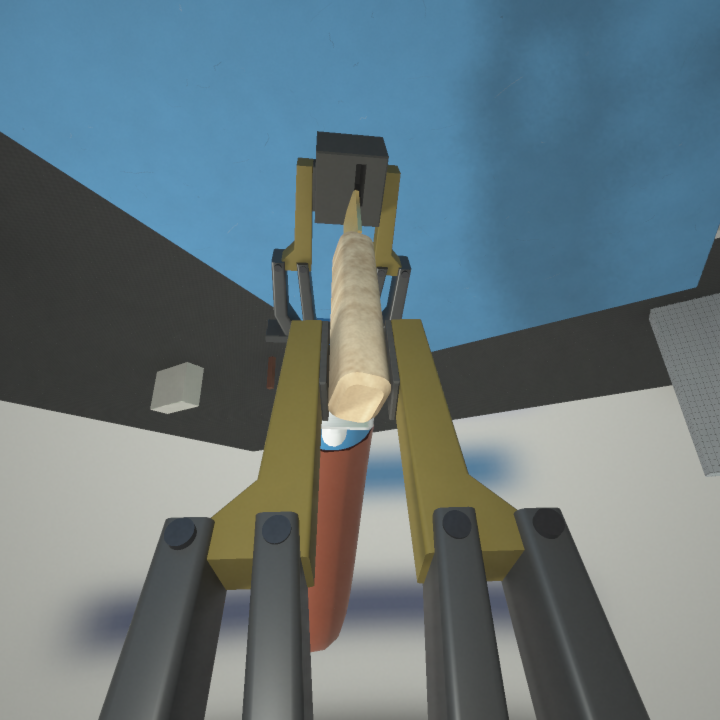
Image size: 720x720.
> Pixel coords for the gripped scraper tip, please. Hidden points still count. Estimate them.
(350, 202)

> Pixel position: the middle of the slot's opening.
(359, 185)

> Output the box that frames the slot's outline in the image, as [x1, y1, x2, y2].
[352, 163, 366, 206]

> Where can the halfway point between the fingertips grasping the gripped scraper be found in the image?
(356, 339)

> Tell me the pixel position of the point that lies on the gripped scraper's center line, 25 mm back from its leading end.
(351, 225)

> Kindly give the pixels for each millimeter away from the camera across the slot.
2.0

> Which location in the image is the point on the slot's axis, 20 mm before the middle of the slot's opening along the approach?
(361, 203)

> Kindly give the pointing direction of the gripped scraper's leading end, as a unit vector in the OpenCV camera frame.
[-0.03, -0.68, 0.73]

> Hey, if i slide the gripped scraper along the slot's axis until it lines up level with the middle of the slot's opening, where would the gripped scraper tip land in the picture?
(349, 186)

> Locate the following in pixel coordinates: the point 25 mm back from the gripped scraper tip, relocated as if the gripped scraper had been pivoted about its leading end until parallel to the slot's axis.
(352, 227)

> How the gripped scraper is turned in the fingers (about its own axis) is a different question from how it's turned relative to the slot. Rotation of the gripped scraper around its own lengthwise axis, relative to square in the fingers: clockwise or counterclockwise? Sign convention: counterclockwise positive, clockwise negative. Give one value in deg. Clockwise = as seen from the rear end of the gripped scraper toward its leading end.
-18.6

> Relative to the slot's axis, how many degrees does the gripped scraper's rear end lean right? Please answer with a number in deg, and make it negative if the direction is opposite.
-1.1

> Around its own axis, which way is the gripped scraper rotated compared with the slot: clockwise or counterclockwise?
Clockwise

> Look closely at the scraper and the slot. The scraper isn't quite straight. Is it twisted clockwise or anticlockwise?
clockwise

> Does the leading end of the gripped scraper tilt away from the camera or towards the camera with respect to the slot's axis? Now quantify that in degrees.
2.7° away

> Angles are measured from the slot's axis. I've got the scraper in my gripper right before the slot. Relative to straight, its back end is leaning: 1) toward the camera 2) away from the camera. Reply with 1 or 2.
1
